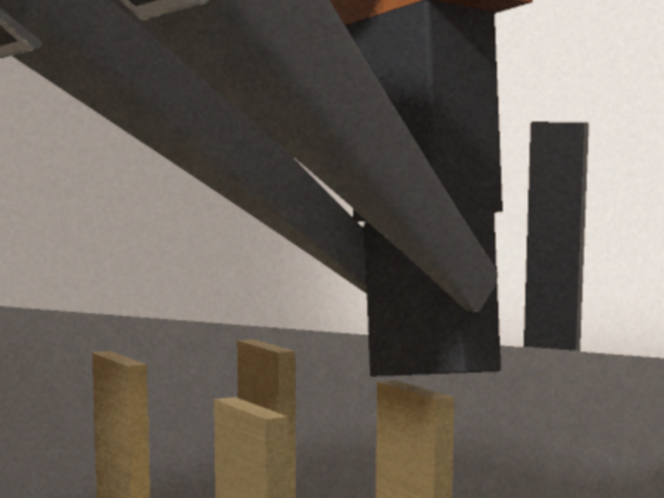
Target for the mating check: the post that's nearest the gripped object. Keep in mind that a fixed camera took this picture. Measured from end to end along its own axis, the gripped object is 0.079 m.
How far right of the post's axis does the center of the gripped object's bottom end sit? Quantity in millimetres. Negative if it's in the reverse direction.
3.0
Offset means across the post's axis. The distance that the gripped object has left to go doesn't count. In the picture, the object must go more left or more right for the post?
More left
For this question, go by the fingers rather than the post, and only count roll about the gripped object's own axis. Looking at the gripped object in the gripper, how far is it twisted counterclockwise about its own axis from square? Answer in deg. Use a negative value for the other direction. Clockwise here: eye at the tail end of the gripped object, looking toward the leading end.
9
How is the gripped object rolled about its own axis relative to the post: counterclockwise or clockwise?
Counterclockwise
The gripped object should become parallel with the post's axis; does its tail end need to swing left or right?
Right
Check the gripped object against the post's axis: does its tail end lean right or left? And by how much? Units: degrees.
Left, 3°
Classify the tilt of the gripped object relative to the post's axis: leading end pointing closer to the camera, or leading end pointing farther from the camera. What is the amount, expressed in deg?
Closer, 10°
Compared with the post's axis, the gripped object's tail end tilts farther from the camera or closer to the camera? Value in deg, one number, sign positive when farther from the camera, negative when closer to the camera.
10
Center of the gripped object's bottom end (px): (434, 374)
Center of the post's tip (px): (414, 389)
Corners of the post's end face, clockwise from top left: (377, 381), (395, 379), (454, 397), (435, 399)
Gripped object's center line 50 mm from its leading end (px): (420, 49)
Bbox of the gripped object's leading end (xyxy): [368, 371, 503, 377]
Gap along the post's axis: 2.3 mm
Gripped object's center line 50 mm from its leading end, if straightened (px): (440, 40)
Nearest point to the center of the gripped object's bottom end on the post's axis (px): (414, 374)
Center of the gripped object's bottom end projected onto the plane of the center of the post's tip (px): (433, 389)
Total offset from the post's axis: 3.0 mm
